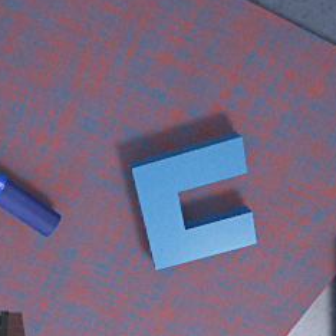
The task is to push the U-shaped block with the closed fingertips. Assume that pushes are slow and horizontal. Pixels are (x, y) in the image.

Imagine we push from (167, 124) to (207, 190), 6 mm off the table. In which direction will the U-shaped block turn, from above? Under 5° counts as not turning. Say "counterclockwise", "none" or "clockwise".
clockwise
